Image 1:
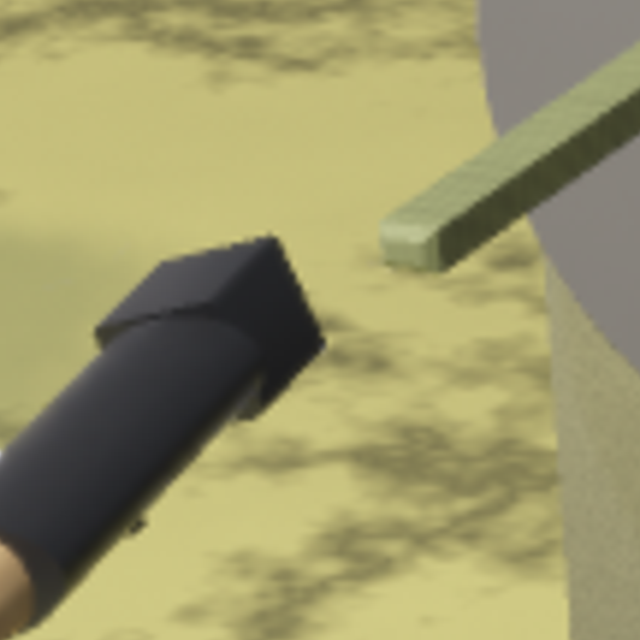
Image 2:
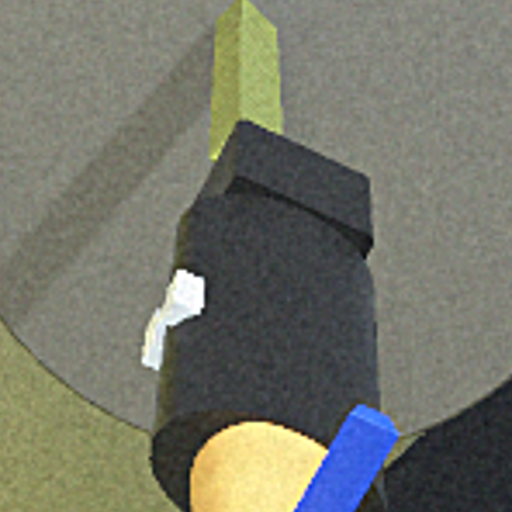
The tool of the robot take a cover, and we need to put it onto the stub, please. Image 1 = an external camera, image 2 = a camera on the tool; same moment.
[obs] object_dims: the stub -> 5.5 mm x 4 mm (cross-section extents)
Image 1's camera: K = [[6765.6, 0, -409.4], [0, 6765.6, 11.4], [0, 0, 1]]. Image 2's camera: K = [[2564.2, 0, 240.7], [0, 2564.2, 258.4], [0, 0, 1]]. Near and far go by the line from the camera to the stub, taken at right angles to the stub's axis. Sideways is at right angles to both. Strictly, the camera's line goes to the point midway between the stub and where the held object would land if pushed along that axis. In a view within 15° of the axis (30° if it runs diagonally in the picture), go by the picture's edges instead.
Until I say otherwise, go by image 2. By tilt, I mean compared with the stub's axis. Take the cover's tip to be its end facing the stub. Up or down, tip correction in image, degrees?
Down 7.3°
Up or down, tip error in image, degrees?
Up 7.3°
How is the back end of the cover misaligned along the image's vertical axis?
Tilted down
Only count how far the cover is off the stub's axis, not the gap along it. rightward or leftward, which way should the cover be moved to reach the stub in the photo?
leftward
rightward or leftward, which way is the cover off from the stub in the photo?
rightward
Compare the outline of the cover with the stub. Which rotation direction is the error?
Counterclockwise
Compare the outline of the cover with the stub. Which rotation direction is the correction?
Clockwise
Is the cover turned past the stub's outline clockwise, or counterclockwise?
counterclockwise
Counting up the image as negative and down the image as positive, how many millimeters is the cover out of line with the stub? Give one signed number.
-4 mm
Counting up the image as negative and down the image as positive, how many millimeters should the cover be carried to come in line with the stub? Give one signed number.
+4 mm
